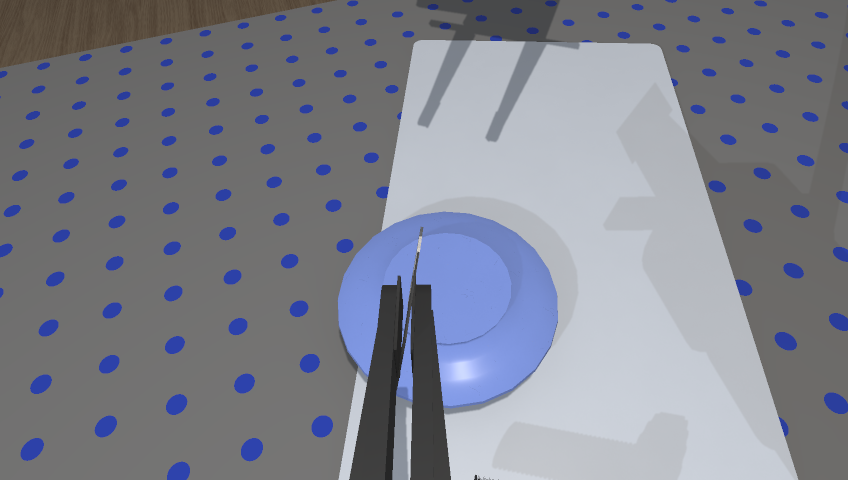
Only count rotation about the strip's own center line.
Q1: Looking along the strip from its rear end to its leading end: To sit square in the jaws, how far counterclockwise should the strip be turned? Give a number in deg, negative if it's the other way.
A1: 9

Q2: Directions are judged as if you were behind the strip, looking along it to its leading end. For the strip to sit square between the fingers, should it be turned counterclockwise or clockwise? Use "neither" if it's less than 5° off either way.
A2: counterclockwise

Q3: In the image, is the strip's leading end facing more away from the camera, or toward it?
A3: away

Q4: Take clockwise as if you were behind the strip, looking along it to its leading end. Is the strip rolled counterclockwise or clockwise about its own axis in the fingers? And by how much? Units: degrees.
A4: 9° clockwise
